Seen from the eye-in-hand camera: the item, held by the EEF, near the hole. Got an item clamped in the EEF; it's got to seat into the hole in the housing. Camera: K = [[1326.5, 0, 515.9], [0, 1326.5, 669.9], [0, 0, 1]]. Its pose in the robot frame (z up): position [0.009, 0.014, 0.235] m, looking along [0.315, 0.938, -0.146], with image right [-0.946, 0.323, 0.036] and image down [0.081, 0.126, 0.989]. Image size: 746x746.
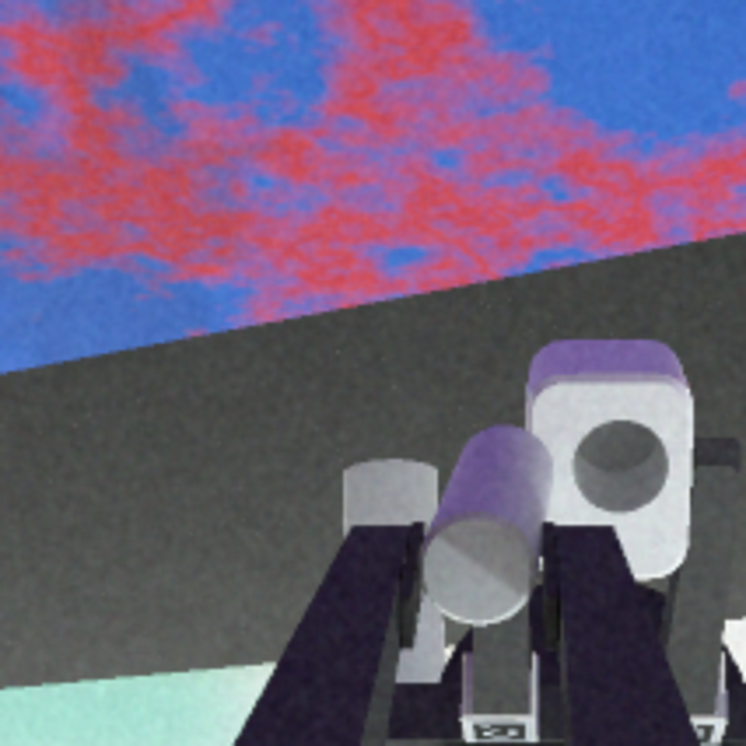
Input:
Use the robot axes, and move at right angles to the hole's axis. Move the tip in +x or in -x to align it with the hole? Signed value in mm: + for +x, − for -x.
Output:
-15.8
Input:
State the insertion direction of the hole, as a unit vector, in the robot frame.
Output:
[0.22, 0.80, -0.56]
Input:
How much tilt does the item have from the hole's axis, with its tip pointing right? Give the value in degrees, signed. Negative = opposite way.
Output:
2.3
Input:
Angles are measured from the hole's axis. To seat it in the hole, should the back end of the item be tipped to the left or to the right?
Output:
right
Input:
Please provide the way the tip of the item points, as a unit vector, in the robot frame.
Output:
[0.18, 0.83, -0.53]
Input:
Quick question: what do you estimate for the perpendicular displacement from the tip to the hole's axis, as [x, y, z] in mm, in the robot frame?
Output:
[-15.8, 5.7, 2.1]
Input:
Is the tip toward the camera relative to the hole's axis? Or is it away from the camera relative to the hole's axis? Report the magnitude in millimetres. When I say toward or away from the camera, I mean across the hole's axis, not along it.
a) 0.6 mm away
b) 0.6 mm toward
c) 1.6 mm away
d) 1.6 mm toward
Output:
d
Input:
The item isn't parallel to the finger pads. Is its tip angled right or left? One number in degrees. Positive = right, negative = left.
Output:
4.3
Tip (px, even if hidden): (506, 471)
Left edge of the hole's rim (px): (572, 466)
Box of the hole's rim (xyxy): [572, 420, 668, 512]
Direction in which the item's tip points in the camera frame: [0.07, -0.41, 0.91]
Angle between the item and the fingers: 5.0 degrees
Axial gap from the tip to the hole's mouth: 7.6 mm
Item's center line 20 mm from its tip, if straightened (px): (499, 516)
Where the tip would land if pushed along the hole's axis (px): (508, 456)
